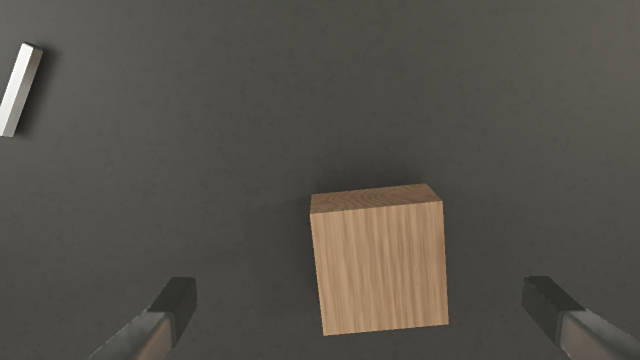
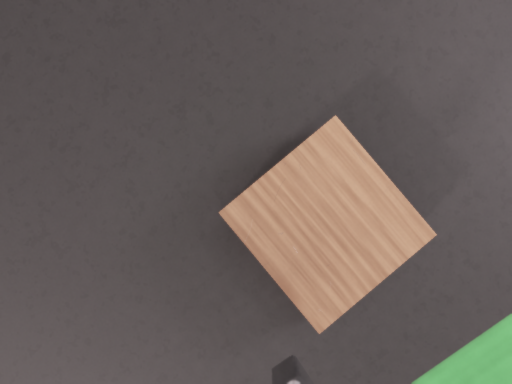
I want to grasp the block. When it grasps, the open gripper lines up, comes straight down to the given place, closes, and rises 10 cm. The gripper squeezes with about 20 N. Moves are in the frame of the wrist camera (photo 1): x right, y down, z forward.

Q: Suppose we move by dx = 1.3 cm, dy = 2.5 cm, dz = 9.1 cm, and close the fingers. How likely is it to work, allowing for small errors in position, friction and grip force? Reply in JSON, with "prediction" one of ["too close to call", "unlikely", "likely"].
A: {"prediction": "likely"}
